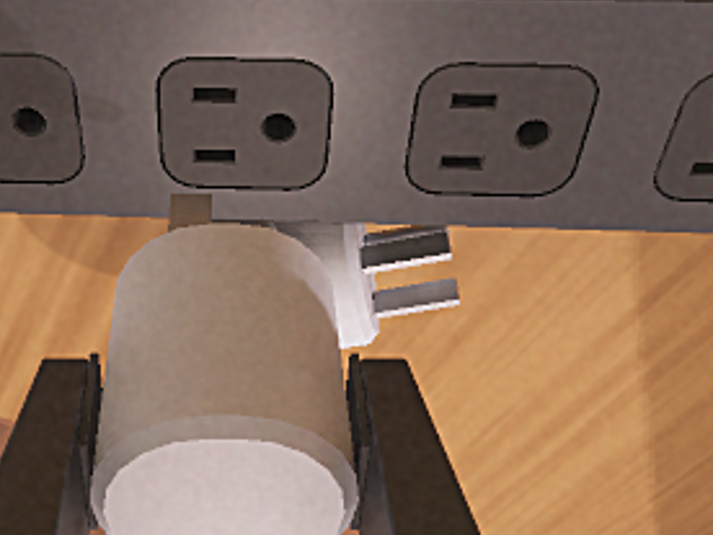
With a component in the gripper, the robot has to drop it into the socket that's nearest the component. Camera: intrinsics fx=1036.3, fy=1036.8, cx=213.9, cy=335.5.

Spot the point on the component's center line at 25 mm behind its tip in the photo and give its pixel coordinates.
(224, 333)
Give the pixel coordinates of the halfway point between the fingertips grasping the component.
(224, 396)
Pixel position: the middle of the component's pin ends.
(224, 229)
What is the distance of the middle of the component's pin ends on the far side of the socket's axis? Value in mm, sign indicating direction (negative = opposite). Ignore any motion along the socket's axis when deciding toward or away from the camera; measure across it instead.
3.7
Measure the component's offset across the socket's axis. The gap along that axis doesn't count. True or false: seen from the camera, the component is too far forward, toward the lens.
False
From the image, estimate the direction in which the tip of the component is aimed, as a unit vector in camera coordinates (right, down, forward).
[0.01, -0.67, 0.75]
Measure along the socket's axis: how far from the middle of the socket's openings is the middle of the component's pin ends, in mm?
22.2 mm
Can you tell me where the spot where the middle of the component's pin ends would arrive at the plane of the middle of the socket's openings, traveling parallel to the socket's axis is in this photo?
(230, 144)
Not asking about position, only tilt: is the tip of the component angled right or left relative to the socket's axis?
Left
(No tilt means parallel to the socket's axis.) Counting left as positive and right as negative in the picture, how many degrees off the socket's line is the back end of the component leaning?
-3°
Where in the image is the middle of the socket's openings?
(243, 127)
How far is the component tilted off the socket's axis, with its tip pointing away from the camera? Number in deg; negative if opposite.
6
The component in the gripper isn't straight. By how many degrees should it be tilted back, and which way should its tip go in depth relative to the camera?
6°, tip toward the camera
